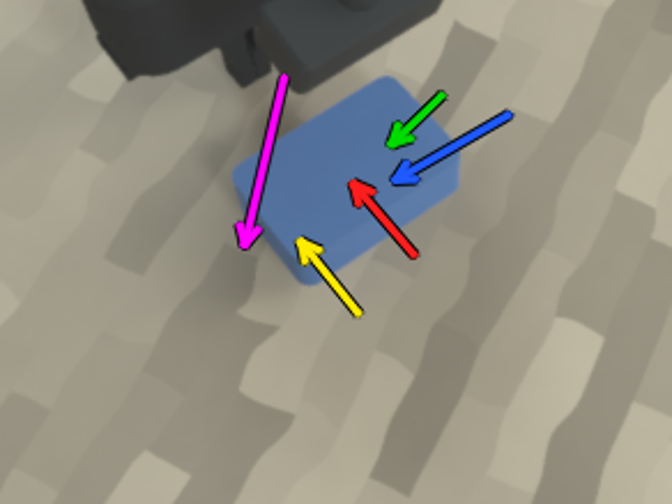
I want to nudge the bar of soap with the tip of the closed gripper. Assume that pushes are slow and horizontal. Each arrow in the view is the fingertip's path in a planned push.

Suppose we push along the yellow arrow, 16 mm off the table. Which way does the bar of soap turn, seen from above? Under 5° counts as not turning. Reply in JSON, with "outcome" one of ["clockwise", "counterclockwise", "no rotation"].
{"outcome": "clockwise"}
